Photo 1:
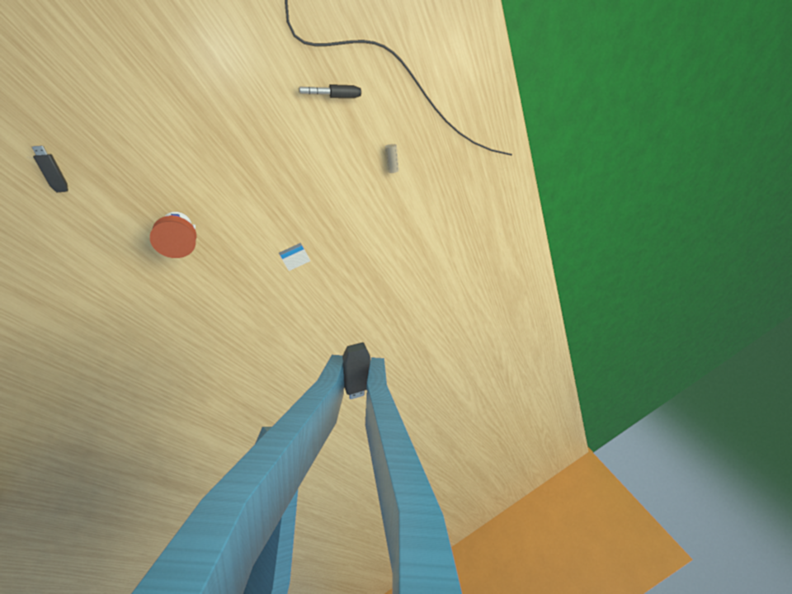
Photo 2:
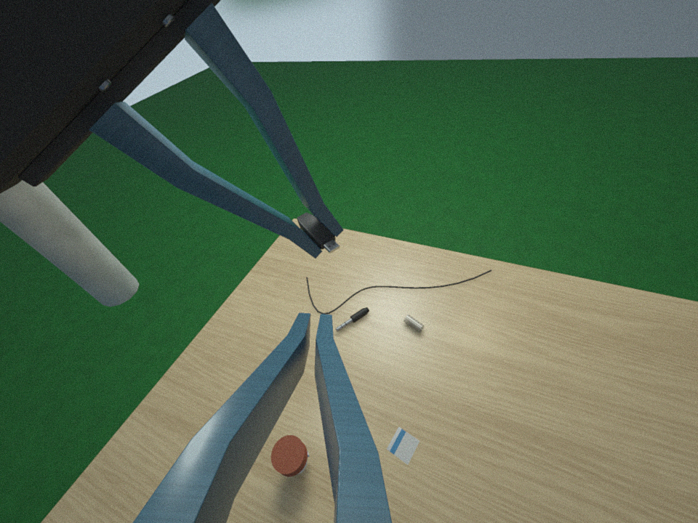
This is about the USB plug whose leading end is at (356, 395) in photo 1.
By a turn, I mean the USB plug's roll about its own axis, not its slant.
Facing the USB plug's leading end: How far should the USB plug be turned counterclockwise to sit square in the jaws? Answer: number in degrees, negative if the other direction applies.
24
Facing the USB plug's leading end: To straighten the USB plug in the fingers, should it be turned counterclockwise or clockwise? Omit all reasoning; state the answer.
Counterclockwise
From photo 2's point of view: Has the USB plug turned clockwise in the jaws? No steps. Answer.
Yes
